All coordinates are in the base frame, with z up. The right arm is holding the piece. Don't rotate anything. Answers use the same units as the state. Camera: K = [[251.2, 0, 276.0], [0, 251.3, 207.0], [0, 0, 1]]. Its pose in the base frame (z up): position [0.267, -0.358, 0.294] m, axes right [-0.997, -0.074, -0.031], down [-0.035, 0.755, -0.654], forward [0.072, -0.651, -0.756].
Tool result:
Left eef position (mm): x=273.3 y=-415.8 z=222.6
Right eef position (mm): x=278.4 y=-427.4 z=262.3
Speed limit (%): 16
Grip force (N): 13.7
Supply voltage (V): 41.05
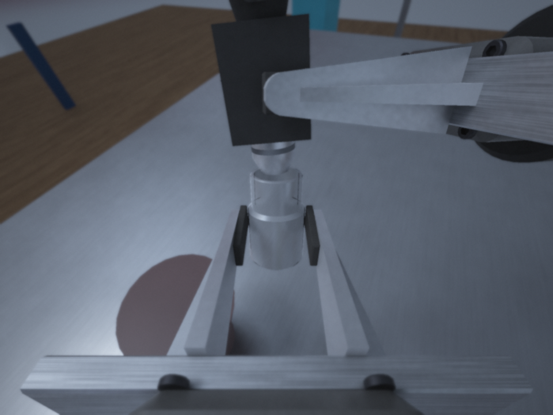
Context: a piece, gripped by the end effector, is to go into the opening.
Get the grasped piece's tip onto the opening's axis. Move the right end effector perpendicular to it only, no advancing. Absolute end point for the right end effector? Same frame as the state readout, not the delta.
x=278.3 y=-430.5 z=261.0
